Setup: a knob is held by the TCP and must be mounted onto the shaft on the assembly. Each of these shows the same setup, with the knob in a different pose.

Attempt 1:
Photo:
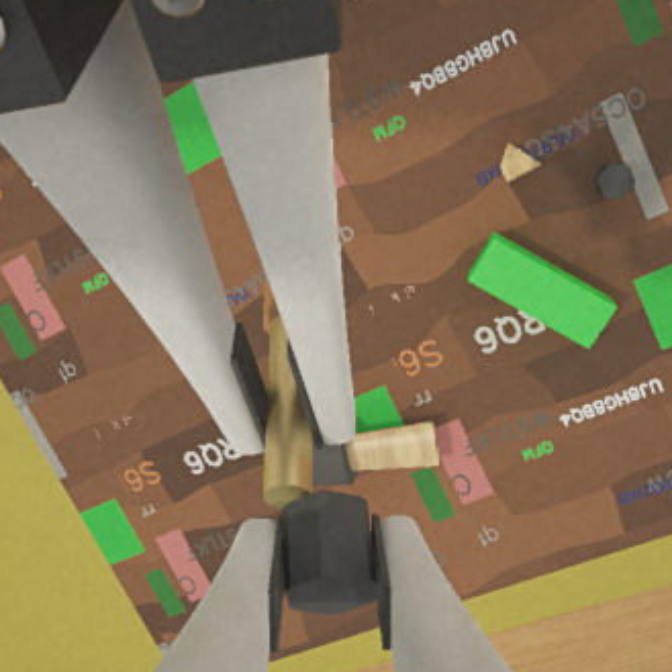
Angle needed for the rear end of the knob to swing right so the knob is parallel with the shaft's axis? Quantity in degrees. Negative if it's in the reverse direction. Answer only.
-3
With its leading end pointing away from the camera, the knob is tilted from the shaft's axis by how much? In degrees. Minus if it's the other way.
1
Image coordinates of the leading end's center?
(325, 512)
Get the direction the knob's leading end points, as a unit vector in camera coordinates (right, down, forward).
[-0.08, -0.77, 0.63]

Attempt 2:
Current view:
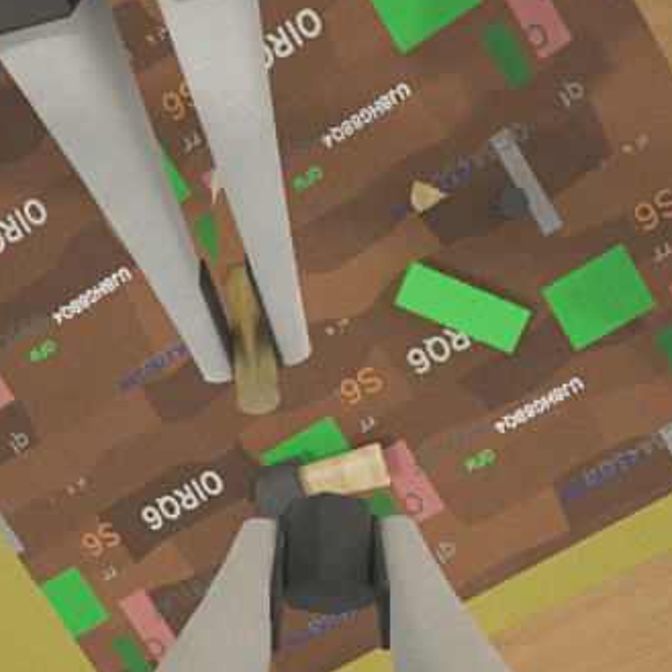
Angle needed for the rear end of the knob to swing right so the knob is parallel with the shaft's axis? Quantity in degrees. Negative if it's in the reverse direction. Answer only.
8
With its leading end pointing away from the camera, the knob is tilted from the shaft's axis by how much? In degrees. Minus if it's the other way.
-8
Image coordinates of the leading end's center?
(328, 512)
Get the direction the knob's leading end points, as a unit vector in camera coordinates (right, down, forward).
[-0.02, -0.79, 0.61]

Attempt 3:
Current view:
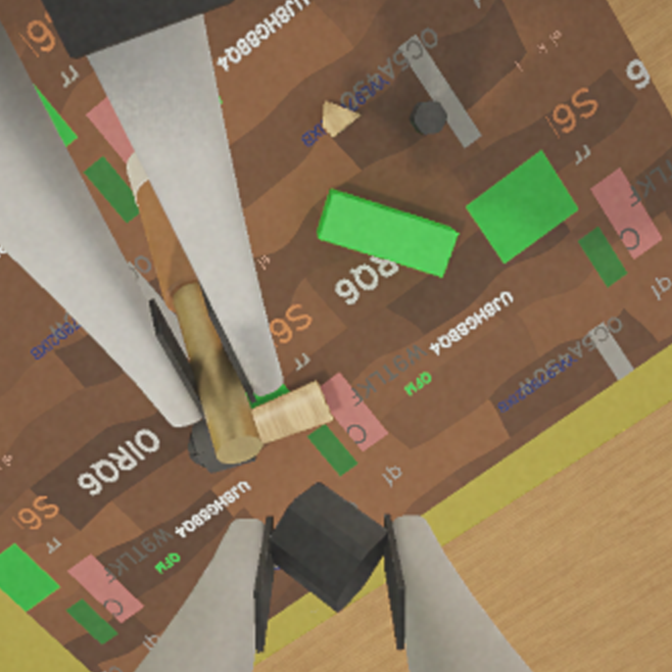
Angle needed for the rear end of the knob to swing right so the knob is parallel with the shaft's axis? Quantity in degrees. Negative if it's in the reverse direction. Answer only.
-33
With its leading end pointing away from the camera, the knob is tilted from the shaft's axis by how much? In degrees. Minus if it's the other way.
-5
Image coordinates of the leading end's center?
(293, 519)
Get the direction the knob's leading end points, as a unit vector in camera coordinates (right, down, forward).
[-0.79, -0.51, 0.34]

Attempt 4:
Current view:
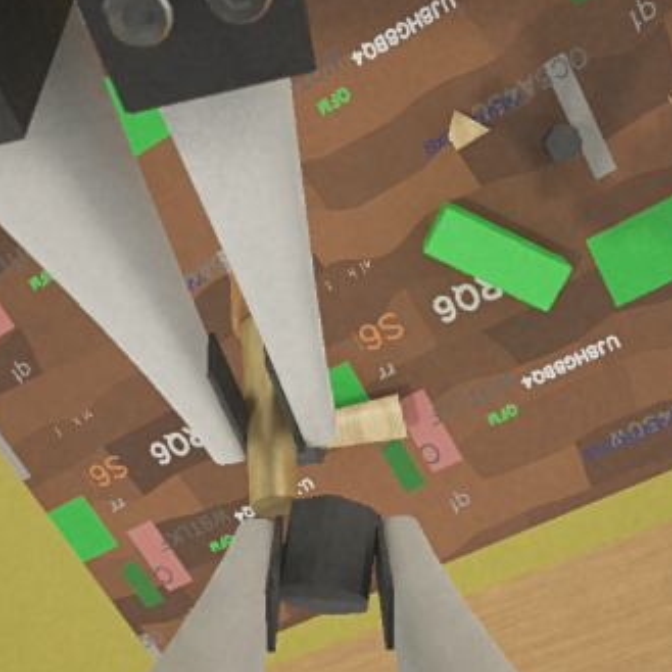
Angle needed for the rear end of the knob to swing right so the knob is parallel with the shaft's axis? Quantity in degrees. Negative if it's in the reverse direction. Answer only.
14
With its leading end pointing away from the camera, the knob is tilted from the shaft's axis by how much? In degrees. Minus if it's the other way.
-1
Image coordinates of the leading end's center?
(335, 513)
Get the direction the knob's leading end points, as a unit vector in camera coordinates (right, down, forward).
[0.13, -0.82, 0.56]

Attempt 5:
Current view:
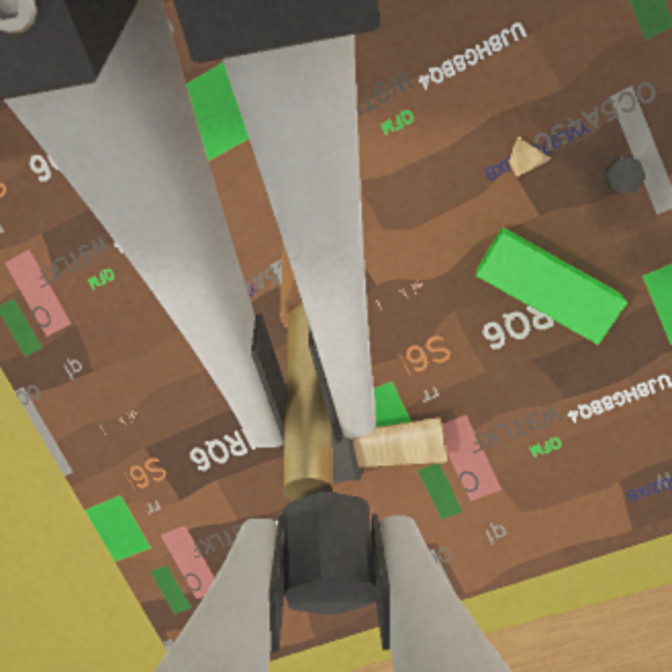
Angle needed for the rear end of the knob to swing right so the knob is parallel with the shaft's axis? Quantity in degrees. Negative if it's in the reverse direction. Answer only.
-2
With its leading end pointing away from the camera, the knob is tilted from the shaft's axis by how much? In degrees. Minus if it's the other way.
0
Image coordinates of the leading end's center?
(326, 512)
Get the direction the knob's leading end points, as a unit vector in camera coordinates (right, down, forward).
[-0.06, -0.79, 0.61]
